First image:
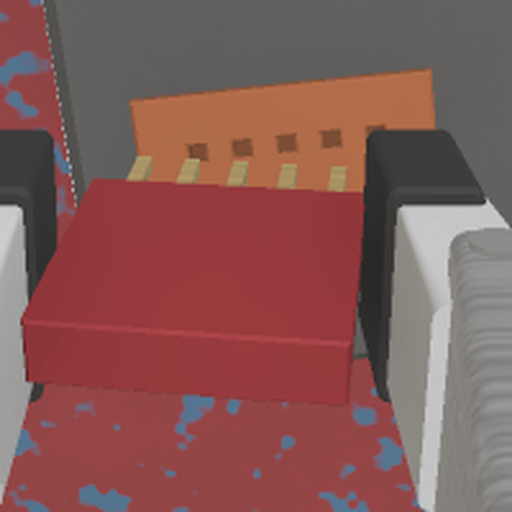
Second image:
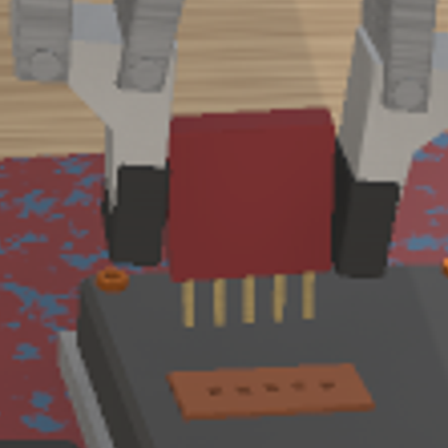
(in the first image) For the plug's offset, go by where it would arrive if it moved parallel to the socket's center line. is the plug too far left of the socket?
yes
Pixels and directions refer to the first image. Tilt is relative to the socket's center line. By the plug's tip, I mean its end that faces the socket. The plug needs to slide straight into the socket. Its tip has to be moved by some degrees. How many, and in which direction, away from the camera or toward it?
4 degrees, away from the camera.
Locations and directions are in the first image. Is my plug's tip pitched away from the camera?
No.
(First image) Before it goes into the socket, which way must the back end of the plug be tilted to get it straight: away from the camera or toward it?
The back end must be tilted 4° toward the camera.
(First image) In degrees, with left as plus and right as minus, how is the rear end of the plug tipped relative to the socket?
+6°
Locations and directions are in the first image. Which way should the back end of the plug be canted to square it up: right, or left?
It should be canted right.
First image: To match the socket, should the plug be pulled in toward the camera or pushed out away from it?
Pushed out
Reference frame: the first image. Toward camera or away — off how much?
2 mm toward the camera.
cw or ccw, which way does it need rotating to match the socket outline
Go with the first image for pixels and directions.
ccw
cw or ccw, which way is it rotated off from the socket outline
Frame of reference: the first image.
cw
